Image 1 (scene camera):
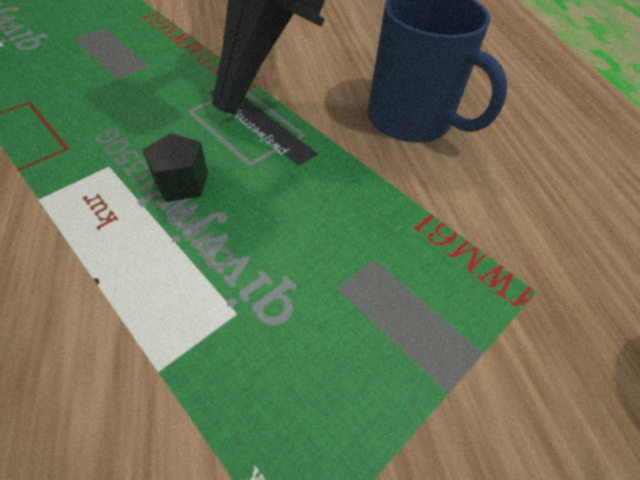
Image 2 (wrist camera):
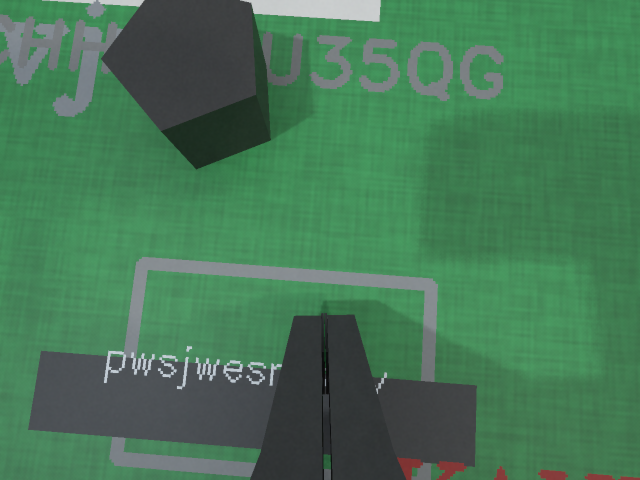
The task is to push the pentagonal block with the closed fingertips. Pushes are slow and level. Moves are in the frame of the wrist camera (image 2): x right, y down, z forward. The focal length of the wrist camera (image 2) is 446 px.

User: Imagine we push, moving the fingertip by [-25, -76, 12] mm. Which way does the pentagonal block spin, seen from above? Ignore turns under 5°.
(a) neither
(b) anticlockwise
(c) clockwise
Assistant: b

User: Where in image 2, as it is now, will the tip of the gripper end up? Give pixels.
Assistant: [236, 62]

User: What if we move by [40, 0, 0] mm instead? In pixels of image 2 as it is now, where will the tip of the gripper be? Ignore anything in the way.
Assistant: [477, 333]

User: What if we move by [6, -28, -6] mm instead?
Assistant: [348, 225]
